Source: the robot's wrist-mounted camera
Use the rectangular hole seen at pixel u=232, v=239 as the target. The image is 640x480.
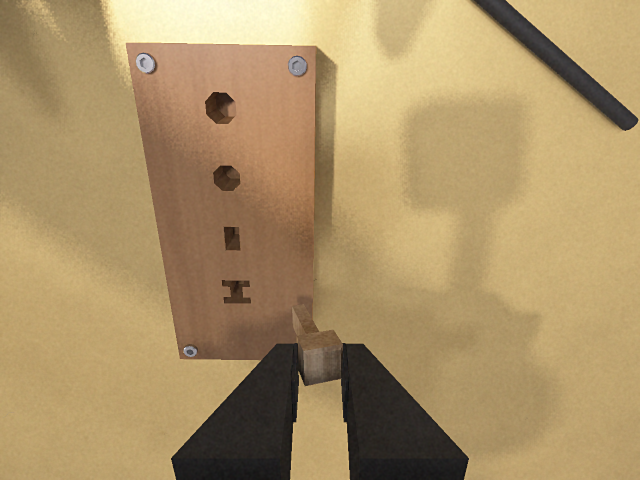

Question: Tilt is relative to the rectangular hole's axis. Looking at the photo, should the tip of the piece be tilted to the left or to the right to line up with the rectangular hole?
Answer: To the right.
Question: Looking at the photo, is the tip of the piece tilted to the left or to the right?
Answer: To the left.
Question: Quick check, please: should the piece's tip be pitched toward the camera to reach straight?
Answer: Yes
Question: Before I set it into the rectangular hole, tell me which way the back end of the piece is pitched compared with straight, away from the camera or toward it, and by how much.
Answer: Toward the camera by 13°
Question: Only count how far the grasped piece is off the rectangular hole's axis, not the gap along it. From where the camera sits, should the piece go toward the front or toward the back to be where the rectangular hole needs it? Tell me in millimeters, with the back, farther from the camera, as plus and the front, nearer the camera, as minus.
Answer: -16.6 mm
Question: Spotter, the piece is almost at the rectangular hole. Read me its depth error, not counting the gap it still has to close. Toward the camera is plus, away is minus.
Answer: -16.6 mm
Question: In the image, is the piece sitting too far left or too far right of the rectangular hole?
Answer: Right
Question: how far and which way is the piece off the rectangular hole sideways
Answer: 29.6 mm right
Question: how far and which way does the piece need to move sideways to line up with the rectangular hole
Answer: 29.6 mm left
